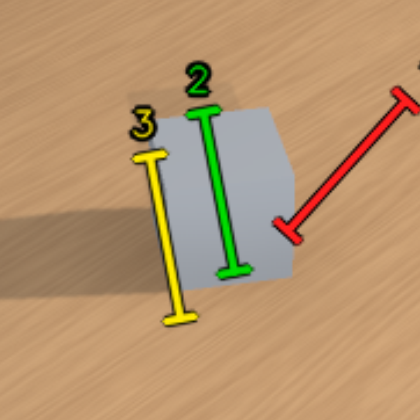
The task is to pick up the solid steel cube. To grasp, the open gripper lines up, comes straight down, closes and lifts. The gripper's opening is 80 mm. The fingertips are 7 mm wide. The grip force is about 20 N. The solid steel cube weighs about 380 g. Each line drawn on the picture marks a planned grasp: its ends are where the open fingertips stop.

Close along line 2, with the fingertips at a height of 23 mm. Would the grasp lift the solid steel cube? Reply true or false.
true
